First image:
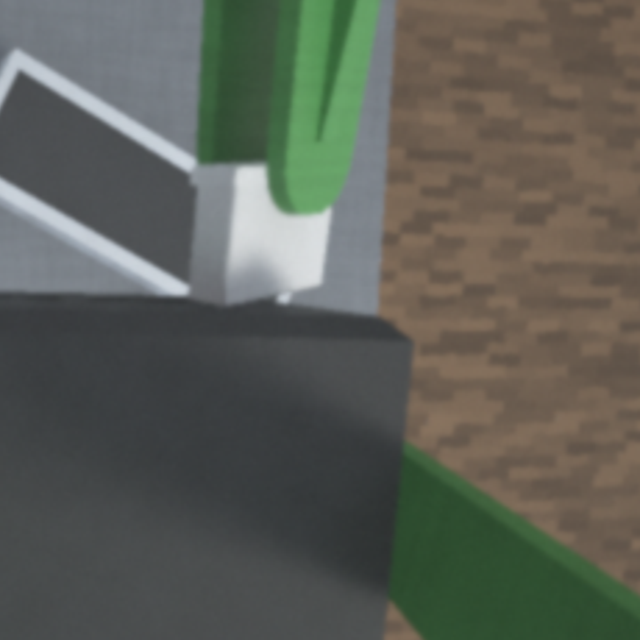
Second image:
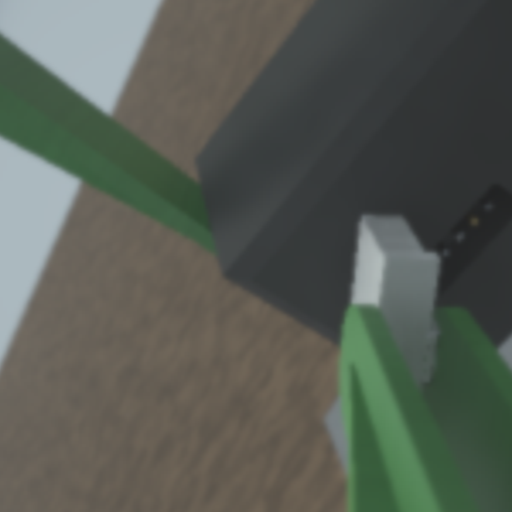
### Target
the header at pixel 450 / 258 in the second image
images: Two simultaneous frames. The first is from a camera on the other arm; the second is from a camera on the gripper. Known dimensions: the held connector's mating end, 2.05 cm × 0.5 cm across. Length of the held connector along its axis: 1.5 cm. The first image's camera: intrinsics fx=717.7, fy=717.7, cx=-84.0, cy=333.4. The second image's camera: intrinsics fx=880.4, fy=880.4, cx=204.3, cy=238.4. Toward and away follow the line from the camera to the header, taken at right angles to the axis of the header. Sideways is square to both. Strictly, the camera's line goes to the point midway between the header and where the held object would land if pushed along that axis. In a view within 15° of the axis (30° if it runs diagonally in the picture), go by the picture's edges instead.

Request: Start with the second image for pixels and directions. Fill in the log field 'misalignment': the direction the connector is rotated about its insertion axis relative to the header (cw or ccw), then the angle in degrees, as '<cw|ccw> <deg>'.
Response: ccw 34
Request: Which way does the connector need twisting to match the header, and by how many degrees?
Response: Clockwise, 34°
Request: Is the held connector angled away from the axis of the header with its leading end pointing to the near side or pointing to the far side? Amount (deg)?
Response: Far side, 9 degrees
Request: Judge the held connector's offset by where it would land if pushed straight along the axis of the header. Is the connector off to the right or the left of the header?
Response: It's off to the left.
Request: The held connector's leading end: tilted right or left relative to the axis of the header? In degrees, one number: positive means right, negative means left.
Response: 1
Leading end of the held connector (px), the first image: (256, 292)
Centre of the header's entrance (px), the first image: (169, 300)
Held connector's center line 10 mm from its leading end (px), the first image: (266, 210)
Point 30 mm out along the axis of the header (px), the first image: (184, 61)
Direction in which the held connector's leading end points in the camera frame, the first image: [0.01, 0.96, 0.27]
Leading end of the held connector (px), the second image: (373, 296)
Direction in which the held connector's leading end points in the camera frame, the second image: [0.01, -0.35, 0.94]
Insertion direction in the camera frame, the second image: [-0.10, -0.46, 0.88]
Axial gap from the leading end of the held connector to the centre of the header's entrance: 1.5 mm
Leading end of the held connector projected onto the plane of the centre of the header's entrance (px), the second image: (369, 290)
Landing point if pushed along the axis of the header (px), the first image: (255, 305)
